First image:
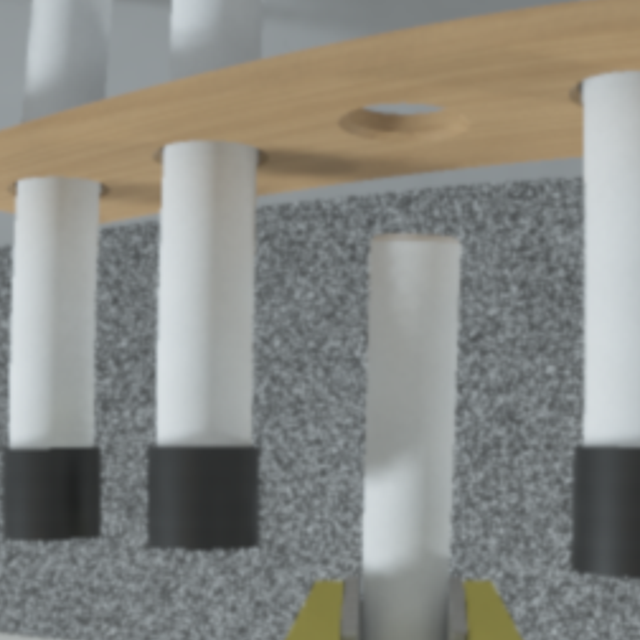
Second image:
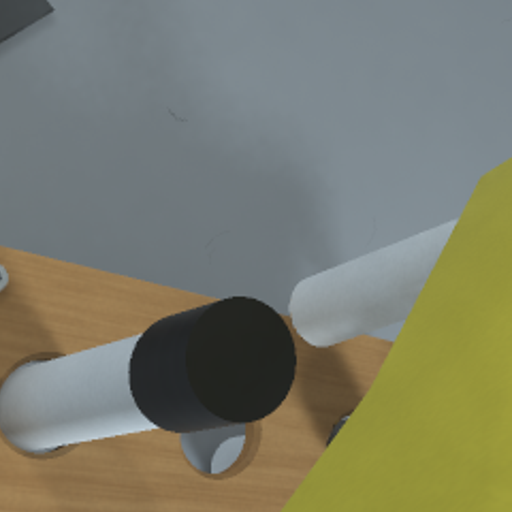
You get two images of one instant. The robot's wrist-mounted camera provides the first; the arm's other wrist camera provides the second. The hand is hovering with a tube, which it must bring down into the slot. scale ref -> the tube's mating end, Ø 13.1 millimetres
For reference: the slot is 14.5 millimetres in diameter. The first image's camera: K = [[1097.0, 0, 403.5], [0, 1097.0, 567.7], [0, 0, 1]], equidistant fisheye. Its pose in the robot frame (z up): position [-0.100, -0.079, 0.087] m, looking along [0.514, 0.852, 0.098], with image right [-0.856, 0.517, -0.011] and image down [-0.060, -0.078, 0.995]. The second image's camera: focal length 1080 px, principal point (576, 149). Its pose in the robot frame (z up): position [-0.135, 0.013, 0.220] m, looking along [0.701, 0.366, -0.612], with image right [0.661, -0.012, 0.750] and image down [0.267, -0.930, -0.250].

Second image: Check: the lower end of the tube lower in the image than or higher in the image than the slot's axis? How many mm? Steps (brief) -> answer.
Leading end at (314, 313), slot at (221, 430)
Gap along the axis ≈ 10.0 mm
Pushed straight in, it lands at (283, 321)
Its miss has a component of 93.7 px toward the top of the picture
Scale that way ≈ 5.52 px/mm
Offset = 93.7 / 5.52 = 17.0 mm
Final answer: Higher, 17.0 mm
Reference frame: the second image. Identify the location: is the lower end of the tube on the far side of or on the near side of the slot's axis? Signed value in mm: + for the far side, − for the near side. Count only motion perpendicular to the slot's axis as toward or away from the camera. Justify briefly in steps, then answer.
The second image: leading end at (314, 313), slot at (221, 430)
The first image: leading end at (415, 236), slot at (403, 123)
Let g be the gap along the axis, d the offset away from the second image's camera, and s the offset downward in the second image
s ≈ -17.0 mm
In the second image it looks 18.1 mm out along the axis: 0.52 g + 0.85 d + 0.07 s = 18.1
In the first image it looks 16.6 mm out along the axis: 0.95 g + 0.23 d - 0.2 s = 16.6
Solving: g = 9.9 mm, d = 16.7 mm
Final answer: 16.7
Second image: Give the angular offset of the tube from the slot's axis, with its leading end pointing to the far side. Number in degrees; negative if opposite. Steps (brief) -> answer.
If it were straight, the tube would be seen about 37° from end-on
It's seen about 44° from end-on
Its rear end leans 44 - 37 = 7° to the far side, so its leading end points to the near side
Final answer: -7
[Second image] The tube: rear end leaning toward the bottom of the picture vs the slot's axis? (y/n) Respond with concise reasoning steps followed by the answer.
Leading end at (314, 313)
20 mm back along its center line: (391, 284)
If it were straight, that would be at (384, 295)
The difference has a component of 9.0 px toward the top of the picture
At about 5.76 px/mm, that's 9.0 / 5.76 = 1.6 mm
Its rear end leans asin(1.6 / 20) = 5° that way, so its leading end points toward the bottom of the picture
Final answer: No
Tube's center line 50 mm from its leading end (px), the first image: (405, 570)
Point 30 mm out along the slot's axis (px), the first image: (401, 356)
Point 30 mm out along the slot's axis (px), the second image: (324, 413)
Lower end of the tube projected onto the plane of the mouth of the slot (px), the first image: (416, 171)
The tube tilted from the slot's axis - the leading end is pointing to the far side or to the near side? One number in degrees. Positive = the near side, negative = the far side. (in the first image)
8
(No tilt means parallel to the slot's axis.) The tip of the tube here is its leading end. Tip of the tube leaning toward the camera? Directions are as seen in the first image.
Yes
